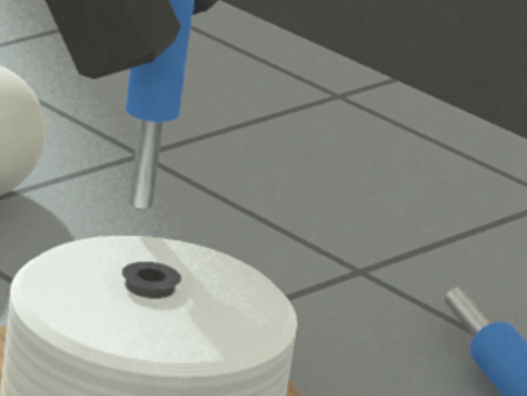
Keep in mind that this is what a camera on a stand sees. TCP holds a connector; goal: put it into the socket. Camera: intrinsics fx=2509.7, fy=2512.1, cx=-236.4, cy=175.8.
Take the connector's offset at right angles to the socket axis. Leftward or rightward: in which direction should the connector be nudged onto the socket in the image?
Rightward
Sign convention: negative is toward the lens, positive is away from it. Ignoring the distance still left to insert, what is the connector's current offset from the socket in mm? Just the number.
22.6
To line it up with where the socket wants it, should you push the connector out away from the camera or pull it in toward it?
Pull in
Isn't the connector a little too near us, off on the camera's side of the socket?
No
